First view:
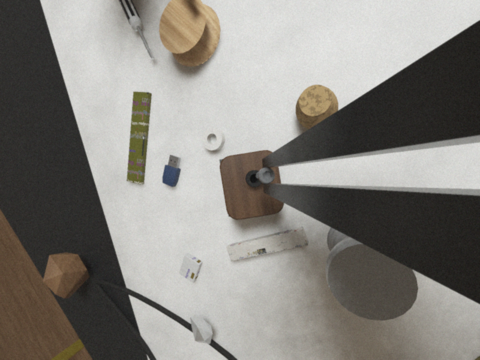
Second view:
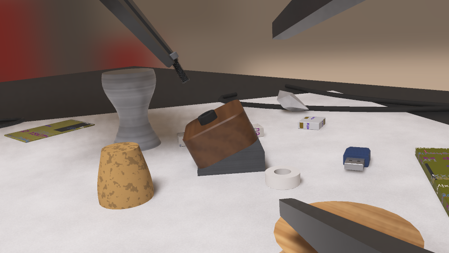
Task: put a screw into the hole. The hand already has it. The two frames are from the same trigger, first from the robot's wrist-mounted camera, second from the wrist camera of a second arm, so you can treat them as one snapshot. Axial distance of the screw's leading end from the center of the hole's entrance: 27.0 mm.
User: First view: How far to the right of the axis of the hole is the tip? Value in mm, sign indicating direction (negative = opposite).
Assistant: +1
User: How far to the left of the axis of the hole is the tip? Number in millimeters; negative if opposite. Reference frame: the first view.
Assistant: -1
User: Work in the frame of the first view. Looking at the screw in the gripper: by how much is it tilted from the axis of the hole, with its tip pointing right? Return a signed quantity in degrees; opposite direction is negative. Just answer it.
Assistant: -3
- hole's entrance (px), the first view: (254, 178)
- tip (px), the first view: (260, 175)
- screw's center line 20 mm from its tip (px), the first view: (266, 175)
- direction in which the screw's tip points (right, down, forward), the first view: [-0.06, -0.01, 1.00]
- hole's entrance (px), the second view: (205, 113)
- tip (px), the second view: (186, 81)
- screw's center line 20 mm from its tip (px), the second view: (171, 56)
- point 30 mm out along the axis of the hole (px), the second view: (185, 76)
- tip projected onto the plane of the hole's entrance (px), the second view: (204, 115)
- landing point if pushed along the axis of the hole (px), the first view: (255, 176)
